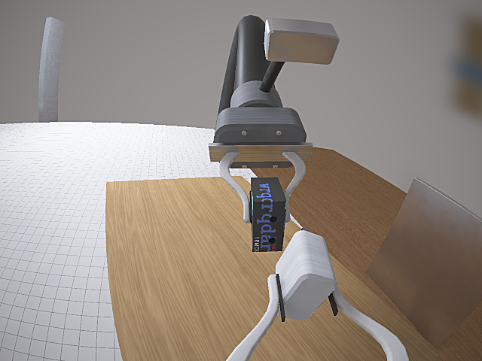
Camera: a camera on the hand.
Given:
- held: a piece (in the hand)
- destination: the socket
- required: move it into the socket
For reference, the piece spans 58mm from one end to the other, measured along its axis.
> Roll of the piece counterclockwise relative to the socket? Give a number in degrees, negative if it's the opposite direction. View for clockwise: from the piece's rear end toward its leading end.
-20.6
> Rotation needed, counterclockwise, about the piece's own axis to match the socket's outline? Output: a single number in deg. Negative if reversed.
+20.6
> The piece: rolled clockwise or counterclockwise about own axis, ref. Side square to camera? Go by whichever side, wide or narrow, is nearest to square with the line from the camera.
Clockwise
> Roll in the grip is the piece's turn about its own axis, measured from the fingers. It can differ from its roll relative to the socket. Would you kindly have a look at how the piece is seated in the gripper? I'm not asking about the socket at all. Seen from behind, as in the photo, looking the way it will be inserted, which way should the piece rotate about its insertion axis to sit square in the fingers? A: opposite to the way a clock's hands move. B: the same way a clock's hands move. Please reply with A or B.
A
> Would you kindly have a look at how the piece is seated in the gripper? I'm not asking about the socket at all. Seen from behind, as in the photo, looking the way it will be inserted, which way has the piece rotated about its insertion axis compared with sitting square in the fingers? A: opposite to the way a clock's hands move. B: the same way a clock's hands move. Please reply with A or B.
B
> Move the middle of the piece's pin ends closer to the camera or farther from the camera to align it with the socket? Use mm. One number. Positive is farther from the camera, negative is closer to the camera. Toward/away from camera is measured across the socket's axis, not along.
-8.9
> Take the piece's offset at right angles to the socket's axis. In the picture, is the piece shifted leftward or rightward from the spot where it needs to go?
It's shifted rightward.
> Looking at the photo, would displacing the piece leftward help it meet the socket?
Yes
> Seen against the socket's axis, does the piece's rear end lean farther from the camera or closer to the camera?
Closer
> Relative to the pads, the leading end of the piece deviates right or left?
Right
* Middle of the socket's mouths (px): [273, 230]
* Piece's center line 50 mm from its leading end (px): [304, 290]
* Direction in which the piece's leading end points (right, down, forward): [0.13, -0.36, 0.92]
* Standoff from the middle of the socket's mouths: 6.9 mm
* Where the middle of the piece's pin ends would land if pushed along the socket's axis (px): [296, 234]
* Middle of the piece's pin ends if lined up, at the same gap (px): [274, 236]
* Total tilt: 6.9 degrees
